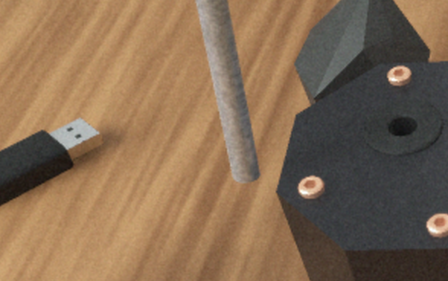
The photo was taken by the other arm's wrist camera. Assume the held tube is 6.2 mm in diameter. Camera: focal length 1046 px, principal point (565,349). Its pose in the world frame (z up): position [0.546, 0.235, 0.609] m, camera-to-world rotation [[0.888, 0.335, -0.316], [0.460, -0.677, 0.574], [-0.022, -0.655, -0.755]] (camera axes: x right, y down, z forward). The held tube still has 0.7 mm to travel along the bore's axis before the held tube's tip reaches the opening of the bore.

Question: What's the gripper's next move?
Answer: Tilt the held tube's tail end 8° to the left and 7° toward the viewer, pivoting on its tip. Move the held tube 38.1 mm to the right and 3.4 mm away from the viewer. Then slide it straight in.
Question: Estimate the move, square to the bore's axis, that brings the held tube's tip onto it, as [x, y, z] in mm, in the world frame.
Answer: [23.7, 30.0, 2.3]
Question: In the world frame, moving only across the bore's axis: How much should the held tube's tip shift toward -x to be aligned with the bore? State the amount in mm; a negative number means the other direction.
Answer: -23.7
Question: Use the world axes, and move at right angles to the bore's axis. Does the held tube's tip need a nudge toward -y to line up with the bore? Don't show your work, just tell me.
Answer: No
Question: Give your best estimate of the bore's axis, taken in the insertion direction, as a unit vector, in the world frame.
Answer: [-0.01, 0.08, -1.00]
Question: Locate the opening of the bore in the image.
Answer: (402,125)
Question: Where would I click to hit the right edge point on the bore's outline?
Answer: (416,121)
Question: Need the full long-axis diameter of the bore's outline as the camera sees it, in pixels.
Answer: 29 px
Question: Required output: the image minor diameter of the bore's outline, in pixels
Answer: 19 px
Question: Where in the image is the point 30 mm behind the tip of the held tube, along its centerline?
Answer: (223,57)
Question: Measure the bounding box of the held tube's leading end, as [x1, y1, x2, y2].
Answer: [232, 167, 260, 183]
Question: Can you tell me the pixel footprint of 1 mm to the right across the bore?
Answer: 4.2
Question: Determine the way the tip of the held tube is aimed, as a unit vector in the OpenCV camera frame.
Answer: [-0.05, 0.71, 0.70]
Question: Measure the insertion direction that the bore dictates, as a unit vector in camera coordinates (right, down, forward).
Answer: [0.05, 0.60, 0.80]
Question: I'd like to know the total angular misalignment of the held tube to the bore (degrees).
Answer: 11°
